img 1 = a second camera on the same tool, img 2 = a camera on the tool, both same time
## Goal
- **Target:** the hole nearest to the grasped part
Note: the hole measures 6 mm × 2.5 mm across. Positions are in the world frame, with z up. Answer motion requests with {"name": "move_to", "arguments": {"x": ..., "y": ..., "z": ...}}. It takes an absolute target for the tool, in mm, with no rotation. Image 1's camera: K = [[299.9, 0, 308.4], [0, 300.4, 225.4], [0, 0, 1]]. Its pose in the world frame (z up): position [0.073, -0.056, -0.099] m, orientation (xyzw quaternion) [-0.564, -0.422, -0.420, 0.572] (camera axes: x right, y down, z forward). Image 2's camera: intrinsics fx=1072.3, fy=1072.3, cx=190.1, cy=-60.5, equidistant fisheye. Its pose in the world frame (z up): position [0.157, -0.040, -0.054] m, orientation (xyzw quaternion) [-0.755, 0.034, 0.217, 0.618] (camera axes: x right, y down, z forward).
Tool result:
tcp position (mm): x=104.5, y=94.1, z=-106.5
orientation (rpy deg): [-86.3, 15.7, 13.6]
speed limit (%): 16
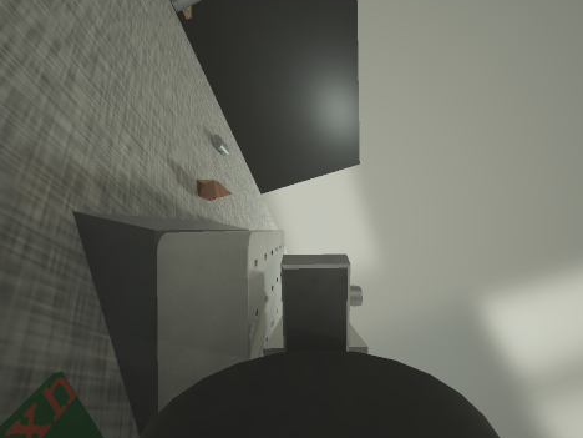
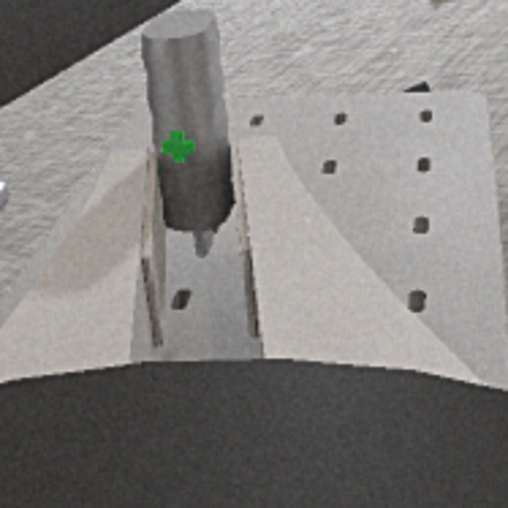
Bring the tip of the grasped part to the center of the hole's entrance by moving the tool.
{"name": "move_to", "arguments": {"x": 97.9, "y": 93.9, "z": -113.6}}

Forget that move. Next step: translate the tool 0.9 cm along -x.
{"name": "move_to", "arguments": {"x": 95.5, "y": 94.1, "z": -106.5}}

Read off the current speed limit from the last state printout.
16%
